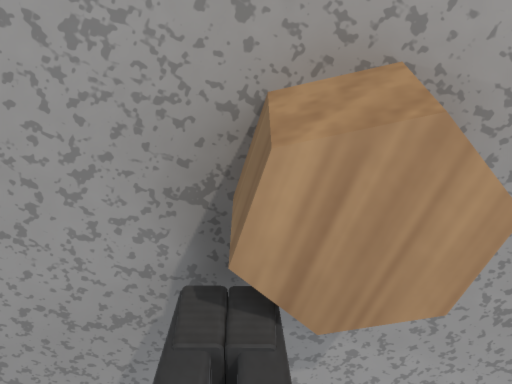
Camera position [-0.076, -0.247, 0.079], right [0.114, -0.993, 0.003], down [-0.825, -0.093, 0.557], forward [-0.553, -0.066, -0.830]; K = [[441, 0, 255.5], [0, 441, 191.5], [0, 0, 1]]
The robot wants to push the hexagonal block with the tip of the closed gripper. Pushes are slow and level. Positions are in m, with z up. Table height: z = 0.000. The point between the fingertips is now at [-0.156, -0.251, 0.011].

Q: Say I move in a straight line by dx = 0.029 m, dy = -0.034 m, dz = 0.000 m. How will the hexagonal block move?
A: It slides, and turns counterclockwise by about 50° (seen from above).
